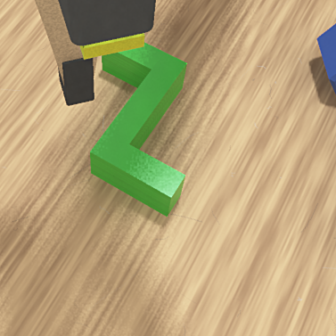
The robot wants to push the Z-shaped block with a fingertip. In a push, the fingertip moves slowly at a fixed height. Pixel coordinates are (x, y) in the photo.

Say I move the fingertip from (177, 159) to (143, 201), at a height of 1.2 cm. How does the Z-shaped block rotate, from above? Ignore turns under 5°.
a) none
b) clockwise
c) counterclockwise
b
